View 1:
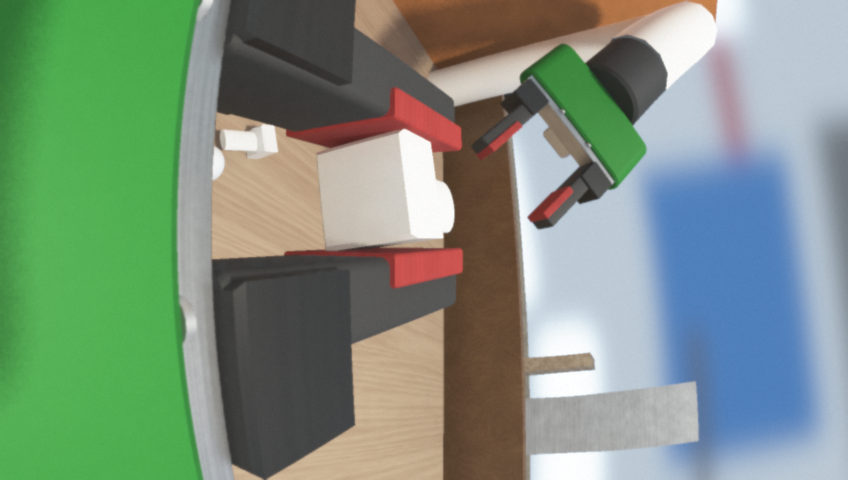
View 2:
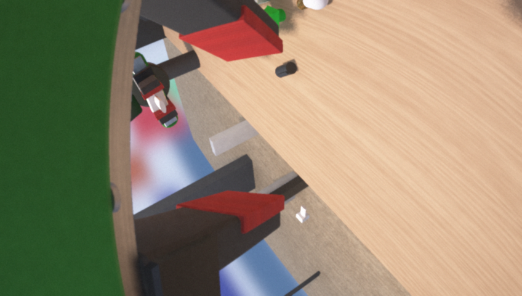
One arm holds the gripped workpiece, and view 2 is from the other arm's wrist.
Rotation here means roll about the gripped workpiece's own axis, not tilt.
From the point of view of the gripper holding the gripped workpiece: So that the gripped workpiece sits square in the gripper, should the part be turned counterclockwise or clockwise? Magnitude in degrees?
8 deg clockwise
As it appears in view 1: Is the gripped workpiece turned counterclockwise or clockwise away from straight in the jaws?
Counterclockwise
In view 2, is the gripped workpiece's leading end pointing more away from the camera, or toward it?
Toward
